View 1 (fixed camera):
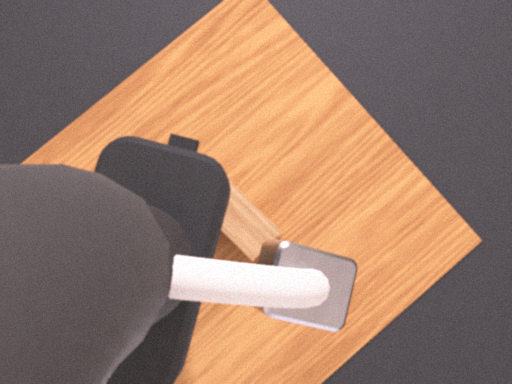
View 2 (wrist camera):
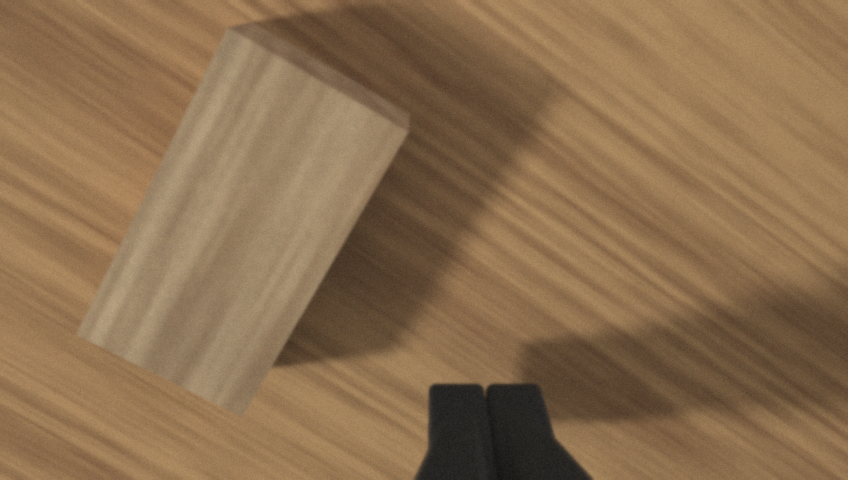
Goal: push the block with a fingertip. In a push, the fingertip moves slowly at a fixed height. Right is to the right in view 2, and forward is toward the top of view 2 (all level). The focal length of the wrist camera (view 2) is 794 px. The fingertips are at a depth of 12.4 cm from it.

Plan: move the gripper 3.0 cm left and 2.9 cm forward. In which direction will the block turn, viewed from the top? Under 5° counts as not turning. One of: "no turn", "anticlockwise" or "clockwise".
no turn
